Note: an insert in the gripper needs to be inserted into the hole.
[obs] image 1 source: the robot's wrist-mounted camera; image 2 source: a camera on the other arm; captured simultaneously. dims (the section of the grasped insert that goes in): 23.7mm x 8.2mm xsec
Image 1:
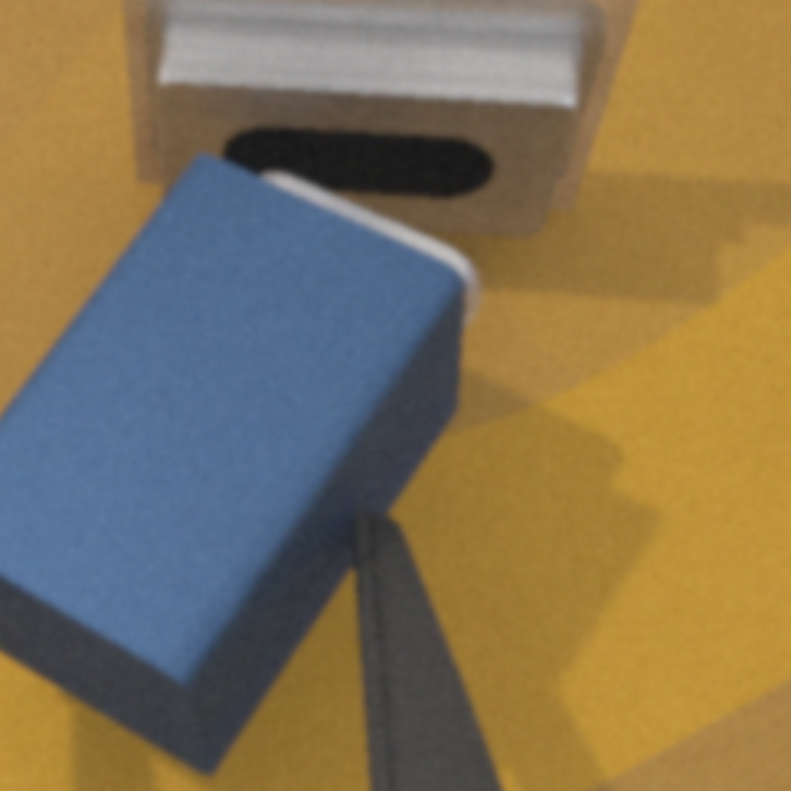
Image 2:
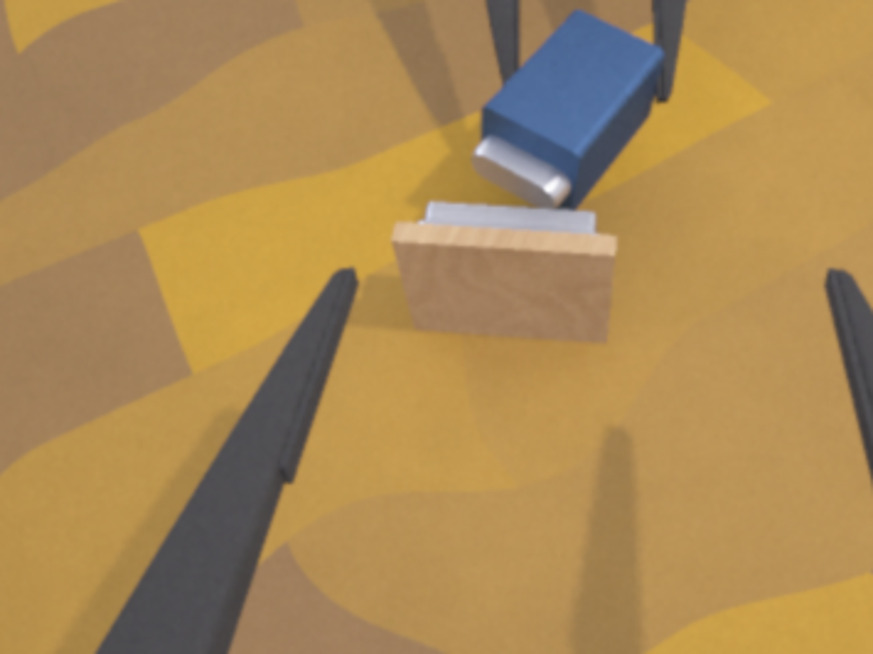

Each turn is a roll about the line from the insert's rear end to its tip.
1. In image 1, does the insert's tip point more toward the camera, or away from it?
Away

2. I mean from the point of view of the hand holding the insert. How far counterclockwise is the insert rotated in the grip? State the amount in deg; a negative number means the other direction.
6
